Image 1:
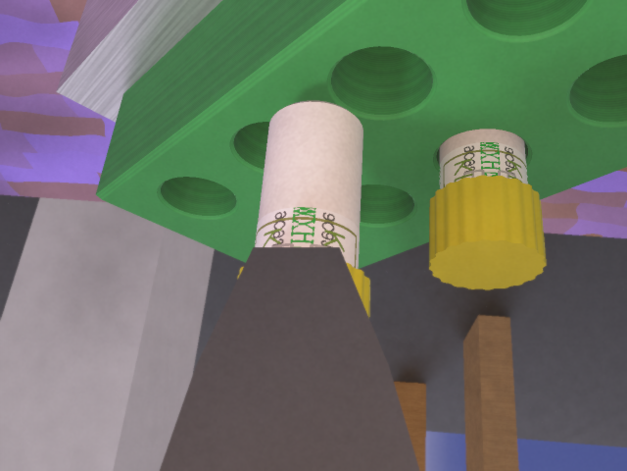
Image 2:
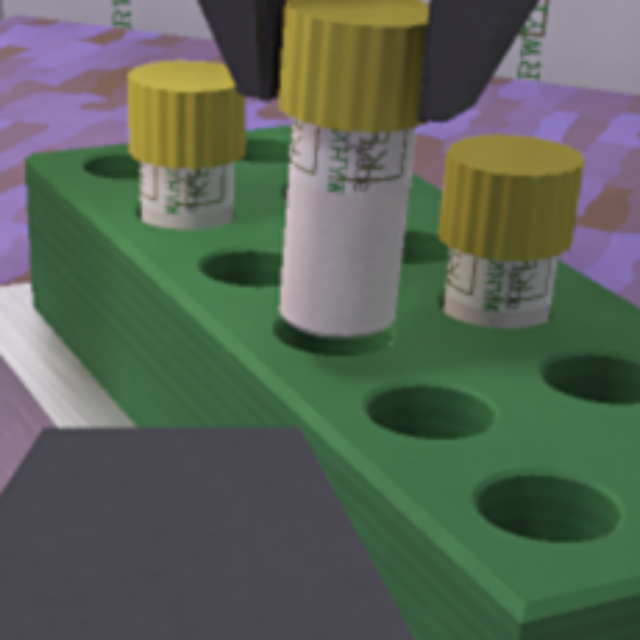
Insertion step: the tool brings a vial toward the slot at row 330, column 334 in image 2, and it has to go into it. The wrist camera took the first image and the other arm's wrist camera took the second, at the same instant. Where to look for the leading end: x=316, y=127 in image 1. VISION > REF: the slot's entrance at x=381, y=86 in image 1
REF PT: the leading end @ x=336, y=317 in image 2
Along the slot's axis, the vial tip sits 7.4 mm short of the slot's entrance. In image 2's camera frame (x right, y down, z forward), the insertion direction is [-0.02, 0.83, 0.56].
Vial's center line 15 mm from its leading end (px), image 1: x=311, y=195
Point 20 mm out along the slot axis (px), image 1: x=377, y=174
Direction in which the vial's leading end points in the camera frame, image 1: [0.07, -0.89, 0.45]
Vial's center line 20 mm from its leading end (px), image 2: x=348, y=191
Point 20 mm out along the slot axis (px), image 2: x=342, y=212
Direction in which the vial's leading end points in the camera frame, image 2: [-0.05, 0.83, 0.56]
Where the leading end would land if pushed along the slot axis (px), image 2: x=334, y=361
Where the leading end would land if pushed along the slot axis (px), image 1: x=319, y=96
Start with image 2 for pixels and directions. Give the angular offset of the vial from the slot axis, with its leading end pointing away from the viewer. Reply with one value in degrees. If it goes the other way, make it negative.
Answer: 0
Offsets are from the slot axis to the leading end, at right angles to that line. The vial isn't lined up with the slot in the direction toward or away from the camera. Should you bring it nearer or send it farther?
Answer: Farther
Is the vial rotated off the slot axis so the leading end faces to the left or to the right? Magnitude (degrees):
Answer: 2° left
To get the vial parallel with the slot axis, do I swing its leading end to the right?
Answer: Yes
